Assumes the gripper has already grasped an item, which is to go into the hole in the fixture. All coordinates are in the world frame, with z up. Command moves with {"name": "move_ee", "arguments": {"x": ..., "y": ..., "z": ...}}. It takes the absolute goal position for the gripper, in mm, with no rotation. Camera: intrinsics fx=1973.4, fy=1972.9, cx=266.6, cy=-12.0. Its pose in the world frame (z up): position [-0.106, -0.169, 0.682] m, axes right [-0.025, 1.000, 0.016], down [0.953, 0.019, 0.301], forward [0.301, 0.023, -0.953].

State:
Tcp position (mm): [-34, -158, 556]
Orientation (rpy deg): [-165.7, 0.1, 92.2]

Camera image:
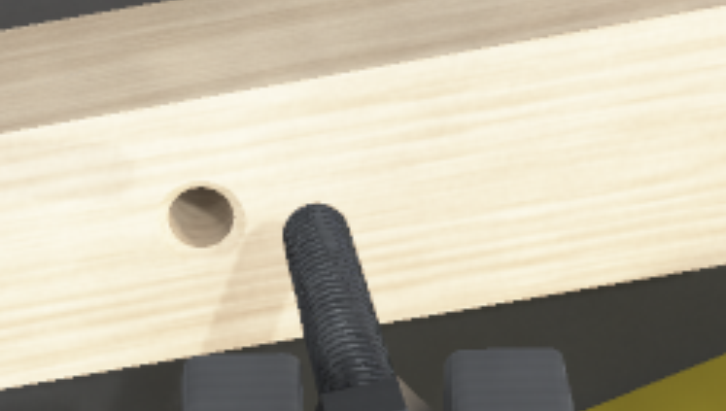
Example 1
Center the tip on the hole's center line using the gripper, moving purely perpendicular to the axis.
{"name": "move_ee", "arguments": {"x": -29, "y": -168, "z": 556}}

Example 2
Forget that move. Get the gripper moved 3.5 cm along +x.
{"name": "move_ee", "arguments": {"x": 1, "y": -158, "z": 556}}
